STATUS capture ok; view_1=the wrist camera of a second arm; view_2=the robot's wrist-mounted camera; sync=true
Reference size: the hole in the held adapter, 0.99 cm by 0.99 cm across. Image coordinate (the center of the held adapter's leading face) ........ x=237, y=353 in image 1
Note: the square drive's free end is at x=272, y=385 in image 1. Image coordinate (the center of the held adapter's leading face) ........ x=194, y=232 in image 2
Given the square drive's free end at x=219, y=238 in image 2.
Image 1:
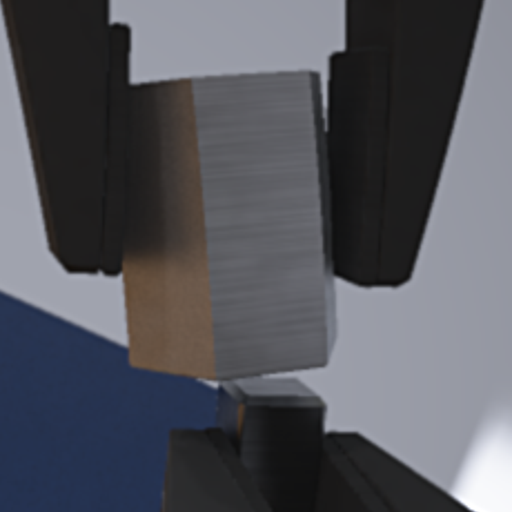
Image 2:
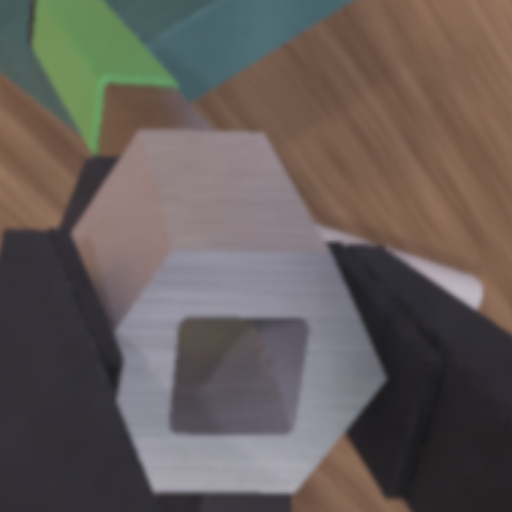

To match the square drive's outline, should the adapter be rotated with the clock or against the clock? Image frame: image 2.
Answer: with

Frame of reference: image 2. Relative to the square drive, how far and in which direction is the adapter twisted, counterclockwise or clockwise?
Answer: It's twisted 5° counterclockwise.

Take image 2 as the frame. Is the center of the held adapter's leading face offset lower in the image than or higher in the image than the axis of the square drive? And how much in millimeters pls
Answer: Higher, 2 mm

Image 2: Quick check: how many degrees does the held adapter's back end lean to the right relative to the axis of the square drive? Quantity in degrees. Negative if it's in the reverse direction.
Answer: -8

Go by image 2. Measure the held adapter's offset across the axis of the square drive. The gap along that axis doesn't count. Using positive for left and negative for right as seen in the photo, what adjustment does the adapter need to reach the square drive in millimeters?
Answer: -4 mm

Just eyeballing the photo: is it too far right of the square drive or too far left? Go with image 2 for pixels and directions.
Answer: It's too far left.
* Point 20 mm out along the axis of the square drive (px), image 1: x=287, y=192
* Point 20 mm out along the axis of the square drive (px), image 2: x=282, y=333
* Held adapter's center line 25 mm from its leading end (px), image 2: x=232, y=357
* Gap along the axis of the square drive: 3 mm
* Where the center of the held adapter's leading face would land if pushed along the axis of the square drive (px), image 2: x=186, y=220
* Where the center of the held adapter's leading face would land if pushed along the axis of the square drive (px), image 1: x=234, y=380
